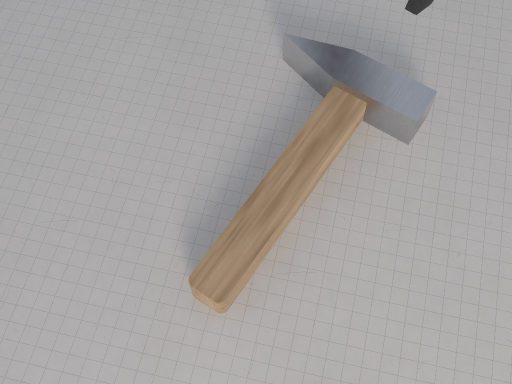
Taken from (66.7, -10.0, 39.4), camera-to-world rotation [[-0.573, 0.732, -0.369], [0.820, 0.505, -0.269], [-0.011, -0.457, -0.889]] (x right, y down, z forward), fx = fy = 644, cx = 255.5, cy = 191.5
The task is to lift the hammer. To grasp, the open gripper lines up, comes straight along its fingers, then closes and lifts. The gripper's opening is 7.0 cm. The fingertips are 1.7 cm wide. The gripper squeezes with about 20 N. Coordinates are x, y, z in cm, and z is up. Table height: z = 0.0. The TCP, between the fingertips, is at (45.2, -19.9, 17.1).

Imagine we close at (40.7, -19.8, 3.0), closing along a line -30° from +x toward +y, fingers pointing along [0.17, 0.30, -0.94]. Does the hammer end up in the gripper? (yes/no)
no
